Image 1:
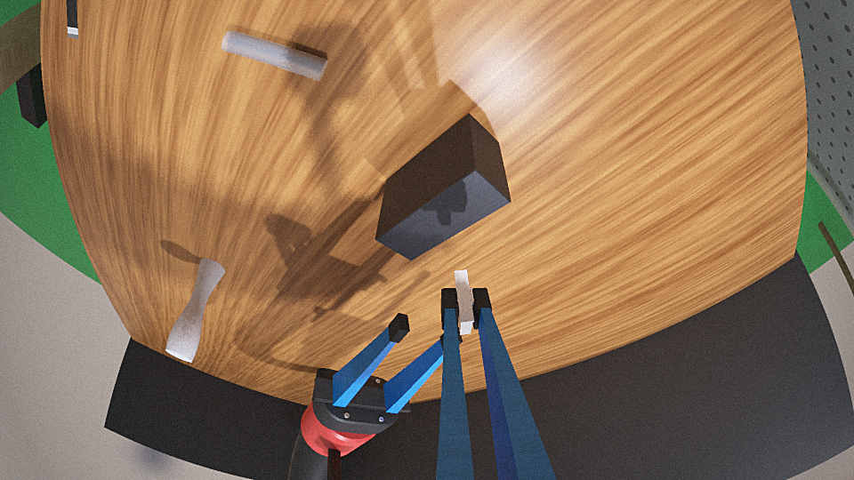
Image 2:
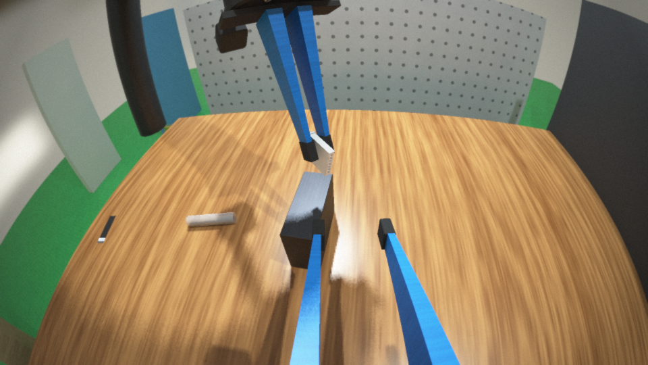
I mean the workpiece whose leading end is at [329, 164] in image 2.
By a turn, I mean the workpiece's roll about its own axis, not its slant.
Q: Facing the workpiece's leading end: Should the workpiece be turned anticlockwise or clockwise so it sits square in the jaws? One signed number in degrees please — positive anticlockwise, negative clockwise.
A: 5

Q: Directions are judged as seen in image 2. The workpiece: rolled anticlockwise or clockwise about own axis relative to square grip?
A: Clockwise

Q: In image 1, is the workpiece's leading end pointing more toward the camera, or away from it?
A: Away
